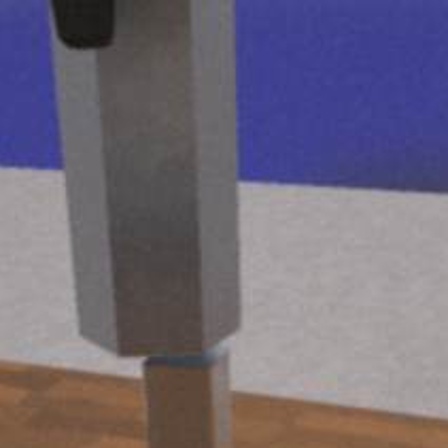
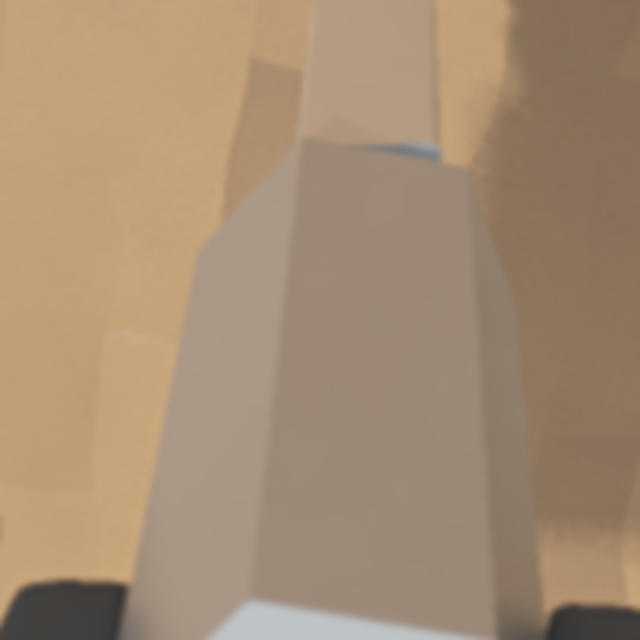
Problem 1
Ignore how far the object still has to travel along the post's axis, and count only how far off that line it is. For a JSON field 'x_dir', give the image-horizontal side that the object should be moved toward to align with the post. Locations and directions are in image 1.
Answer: right
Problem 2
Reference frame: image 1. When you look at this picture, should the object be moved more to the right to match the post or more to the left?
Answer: right
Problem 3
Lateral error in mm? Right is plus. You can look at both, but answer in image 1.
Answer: -3 mm
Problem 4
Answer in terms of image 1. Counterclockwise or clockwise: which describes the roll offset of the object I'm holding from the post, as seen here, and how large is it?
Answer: Clockwise, 12.1°.
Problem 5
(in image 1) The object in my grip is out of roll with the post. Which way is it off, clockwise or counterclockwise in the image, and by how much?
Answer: Clockwise, by 12.1°.
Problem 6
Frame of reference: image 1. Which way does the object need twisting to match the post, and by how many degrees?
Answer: Counterclockwise, 12.1°
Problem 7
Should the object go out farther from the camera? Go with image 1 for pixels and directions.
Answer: No
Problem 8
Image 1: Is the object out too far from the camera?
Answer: Yes
